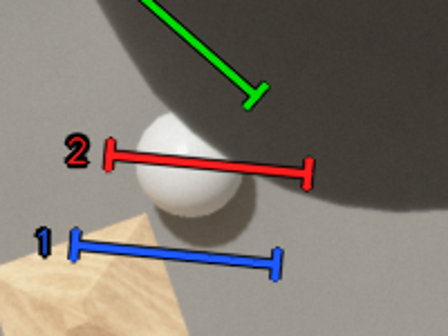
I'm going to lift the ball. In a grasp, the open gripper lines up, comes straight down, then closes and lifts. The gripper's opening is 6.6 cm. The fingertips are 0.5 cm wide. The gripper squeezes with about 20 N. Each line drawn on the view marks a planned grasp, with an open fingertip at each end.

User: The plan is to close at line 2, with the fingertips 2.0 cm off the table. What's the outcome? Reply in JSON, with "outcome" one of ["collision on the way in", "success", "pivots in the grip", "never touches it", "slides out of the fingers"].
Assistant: {"outcome": "success"}
